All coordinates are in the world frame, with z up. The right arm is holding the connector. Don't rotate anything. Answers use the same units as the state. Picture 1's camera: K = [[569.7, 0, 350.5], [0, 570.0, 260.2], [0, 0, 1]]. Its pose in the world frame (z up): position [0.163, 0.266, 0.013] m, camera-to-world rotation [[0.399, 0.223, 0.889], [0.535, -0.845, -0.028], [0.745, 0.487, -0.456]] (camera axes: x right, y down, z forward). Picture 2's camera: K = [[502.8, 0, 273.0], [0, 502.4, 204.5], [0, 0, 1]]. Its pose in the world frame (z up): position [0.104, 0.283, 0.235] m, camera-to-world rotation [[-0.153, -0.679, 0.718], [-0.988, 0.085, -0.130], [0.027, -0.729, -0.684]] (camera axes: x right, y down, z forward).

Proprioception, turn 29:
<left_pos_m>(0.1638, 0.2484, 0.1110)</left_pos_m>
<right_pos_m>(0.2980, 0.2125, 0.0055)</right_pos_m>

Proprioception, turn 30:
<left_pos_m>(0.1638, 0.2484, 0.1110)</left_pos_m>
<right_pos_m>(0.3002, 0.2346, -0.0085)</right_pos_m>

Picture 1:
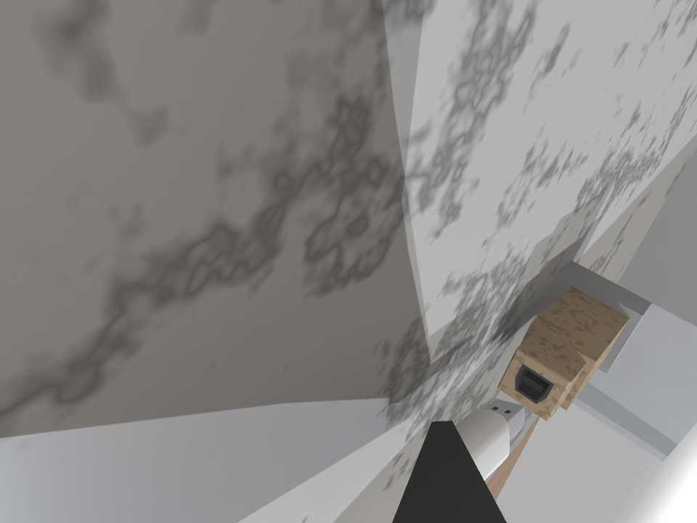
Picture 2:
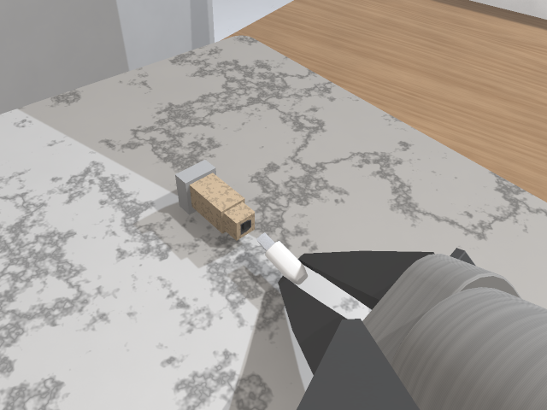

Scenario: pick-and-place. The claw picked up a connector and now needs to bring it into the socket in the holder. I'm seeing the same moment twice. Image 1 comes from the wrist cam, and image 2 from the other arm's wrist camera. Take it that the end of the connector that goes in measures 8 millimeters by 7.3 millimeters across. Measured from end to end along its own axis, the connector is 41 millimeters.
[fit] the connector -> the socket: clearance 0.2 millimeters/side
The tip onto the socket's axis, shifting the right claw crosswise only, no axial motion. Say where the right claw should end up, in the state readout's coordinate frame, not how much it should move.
(0.2998, 0.2352, -0.0094)
